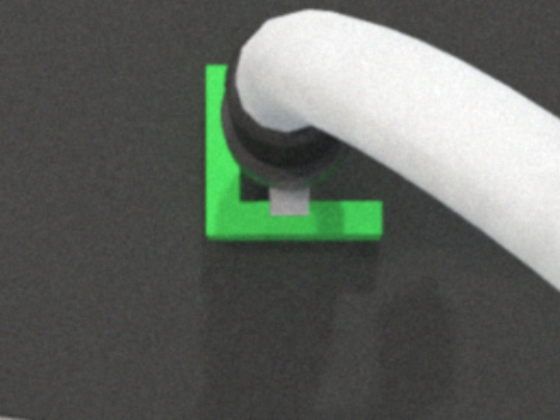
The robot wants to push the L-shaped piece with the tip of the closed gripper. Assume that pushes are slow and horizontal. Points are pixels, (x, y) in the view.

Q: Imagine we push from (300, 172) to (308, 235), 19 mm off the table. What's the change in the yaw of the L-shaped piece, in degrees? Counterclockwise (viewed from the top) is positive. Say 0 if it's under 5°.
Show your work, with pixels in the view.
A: In the view, it goes mostly down.
The center of mass is at (263, 184).
The push's line passes right of the center of mass.
Pushing down, right of the center of mass, turns it clockwise.
Answer: -12
